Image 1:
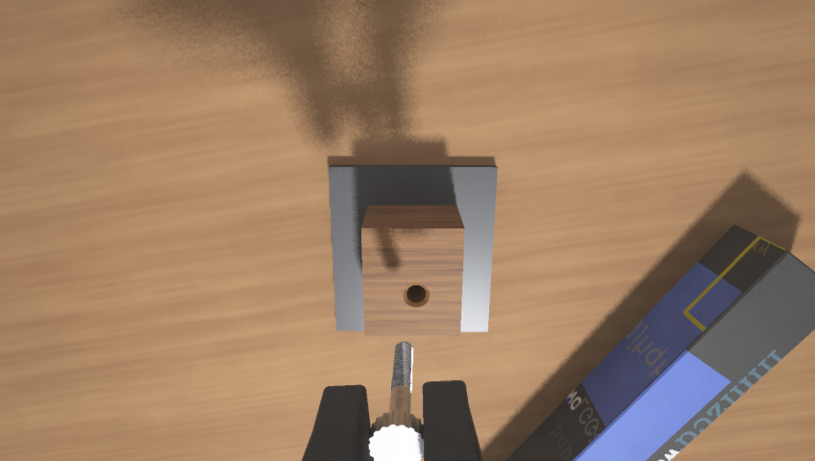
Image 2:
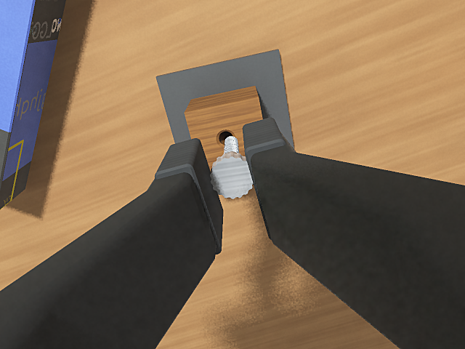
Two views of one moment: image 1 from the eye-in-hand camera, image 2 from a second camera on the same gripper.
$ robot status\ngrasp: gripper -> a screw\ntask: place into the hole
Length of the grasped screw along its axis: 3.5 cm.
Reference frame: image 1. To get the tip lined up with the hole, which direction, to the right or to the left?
Right
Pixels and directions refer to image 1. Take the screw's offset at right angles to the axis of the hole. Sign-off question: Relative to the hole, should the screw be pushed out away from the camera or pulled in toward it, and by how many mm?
In toward the camera, 5 mm
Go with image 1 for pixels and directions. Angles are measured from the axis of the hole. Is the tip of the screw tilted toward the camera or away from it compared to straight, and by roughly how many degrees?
Toward the camera, 2.7°
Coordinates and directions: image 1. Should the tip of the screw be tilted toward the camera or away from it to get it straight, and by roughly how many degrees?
Away from the camera, 2.7°
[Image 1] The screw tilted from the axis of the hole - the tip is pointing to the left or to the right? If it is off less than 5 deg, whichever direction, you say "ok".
ok
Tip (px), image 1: [404, 348]
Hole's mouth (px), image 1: [416, 295]
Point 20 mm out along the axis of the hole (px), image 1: [416, 328]
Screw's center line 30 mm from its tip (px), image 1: [398, 430]
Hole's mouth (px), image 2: [226, 139]
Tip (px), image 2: [231, 142]
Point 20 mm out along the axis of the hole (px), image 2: [224, 156]
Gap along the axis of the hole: 22 mm
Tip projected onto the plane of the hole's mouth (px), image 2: [231, 125]
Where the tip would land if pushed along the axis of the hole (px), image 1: [405, 310]
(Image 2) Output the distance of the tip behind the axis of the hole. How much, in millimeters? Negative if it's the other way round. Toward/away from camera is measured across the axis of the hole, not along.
-6
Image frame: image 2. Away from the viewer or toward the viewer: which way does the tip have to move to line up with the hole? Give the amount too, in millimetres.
Away, 6 mm
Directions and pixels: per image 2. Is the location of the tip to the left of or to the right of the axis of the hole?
Right
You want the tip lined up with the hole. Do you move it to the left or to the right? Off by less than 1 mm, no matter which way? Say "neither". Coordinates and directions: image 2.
Left
